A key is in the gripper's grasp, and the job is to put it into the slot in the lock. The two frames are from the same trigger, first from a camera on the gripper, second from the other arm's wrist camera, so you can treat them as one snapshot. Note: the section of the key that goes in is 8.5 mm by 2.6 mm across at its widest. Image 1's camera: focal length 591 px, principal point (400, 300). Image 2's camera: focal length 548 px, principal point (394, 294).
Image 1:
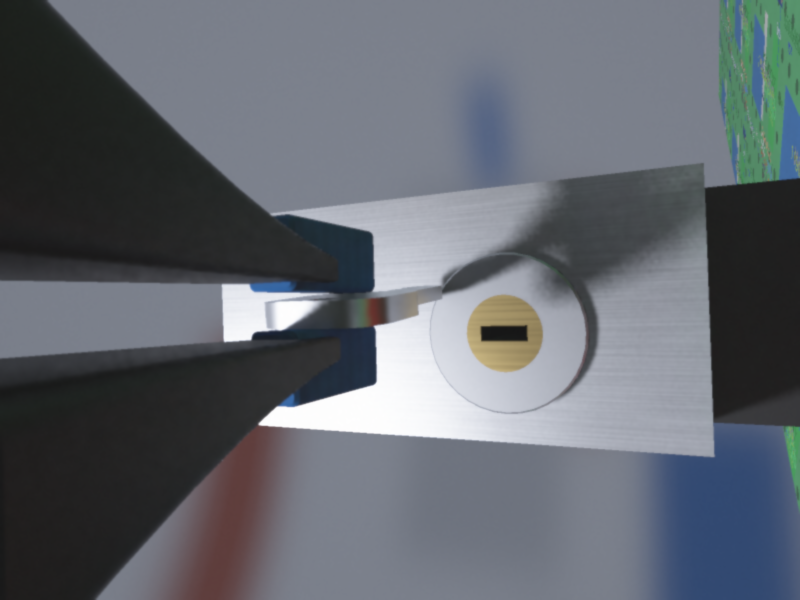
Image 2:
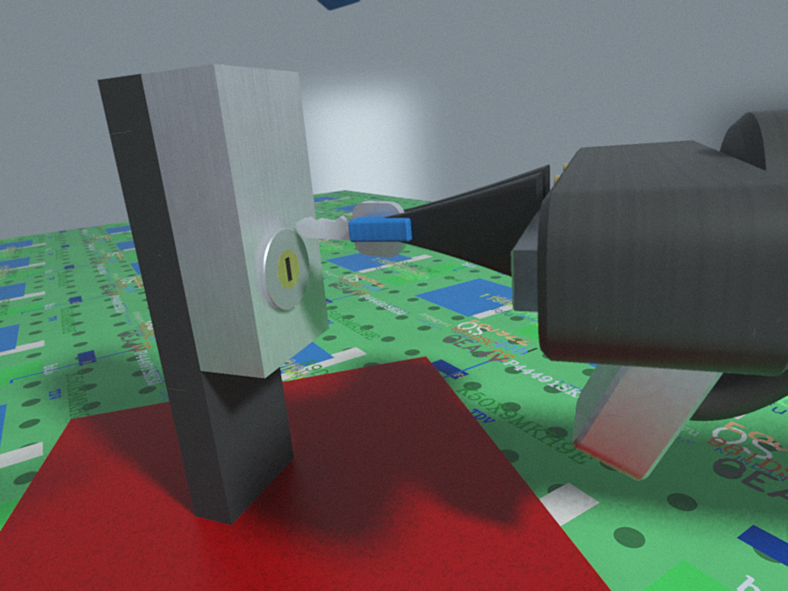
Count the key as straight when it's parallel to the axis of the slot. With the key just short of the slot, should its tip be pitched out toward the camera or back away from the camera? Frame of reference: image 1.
Out toward the camera

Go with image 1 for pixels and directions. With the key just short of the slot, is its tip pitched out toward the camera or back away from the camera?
Back away from the camera

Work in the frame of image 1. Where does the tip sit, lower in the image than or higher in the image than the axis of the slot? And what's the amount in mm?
higher, 9.5 mm

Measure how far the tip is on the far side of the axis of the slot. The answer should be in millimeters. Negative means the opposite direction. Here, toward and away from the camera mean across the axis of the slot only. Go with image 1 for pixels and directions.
14.0

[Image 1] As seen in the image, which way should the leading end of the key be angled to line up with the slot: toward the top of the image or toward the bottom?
bottom
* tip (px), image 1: (426, 292)
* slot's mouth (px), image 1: (503, 333)
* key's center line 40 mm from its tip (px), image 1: (320, 313)
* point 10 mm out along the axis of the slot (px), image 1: (488, 337)
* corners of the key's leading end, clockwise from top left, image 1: (419, 285), (432, 285), (432, 298), (420, 298)
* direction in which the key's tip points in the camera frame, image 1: [0.39, -0.08, 0.92]
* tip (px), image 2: (298, 225)
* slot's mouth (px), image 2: (288, 269)
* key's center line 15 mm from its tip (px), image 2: (333, 226)
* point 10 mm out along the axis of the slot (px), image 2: (312, 270)
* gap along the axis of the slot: 1.4 mm
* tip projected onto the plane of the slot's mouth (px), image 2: (295, 225)
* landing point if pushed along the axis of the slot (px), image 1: (429, 292)
